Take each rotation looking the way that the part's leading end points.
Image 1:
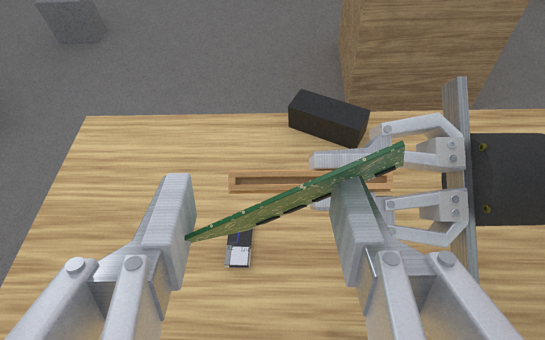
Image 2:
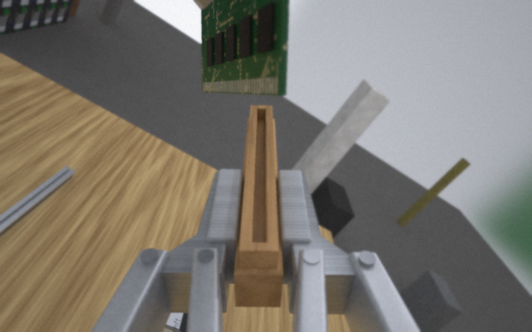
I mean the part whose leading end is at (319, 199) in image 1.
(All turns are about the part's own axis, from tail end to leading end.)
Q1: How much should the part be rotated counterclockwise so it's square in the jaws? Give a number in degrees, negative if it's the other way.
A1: -21

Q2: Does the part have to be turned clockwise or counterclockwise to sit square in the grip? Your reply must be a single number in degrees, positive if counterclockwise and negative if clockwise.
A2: -21
